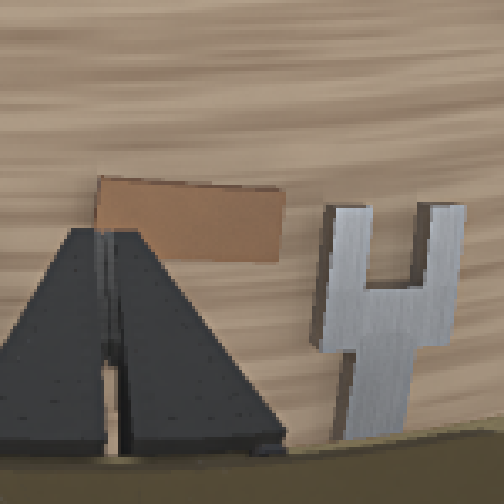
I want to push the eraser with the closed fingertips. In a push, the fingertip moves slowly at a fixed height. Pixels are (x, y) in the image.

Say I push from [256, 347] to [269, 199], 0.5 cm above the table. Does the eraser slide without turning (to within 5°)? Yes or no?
No
